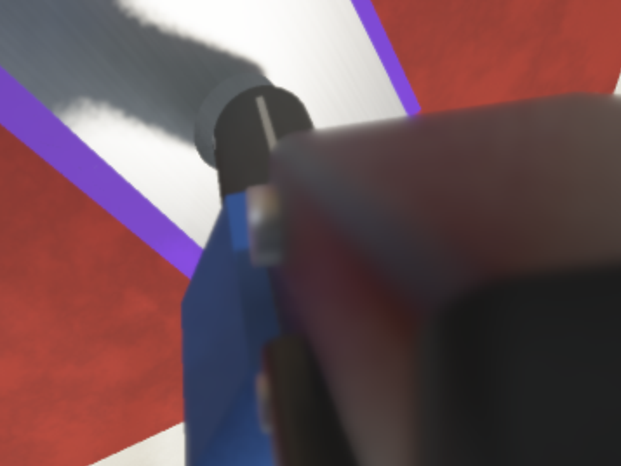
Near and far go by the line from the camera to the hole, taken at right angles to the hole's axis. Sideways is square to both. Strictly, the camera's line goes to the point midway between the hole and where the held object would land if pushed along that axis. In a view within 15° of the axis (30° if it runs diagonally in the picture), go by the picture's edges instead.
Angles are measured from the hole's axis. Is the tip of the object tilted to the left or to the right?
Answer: The tip is tilted to the right.
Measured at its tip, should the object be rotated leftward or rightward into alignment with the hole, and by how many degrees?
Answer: Leftward, 11°
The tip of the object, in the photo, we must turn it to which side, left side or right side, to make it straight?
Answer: left
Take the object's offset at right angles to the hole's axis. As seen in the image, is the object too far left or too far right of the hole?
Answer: Too far right
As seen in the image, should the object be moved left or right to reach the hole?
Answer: Left
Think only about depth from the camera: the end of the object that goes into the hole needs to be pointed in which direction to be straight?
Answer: Toward the camera
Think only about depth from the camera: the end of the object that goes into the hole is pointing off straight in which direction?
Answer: Away from the camera
